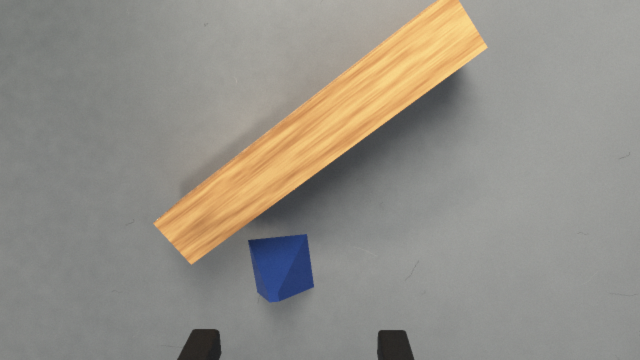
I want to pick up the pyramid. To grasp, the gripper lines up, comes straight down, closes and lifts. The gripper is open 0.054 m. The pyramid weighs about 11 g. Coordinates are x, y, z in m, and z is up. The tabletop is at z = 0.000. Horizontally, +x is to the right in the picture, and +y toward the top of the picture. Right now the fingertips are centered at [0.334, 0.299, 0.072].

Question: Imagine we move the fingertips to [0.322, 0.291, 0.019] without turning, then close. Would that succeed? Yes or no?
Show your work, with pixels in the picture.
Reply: Open fingertips: [225, 281] and [336, 281]
Their height above the table: 0.019 m
Way in: clear.
The fingers overlap it by 0.013 m from their tips.
Width at the pads: 0.014 m
Once gripped, the pads press on it about 25° from head-on.
Weight: about 11 g
Center of mass: [279, 272], 0.000 m horizontally from the middle of where it's gripped
The pads can hold that.
Answer: Yes
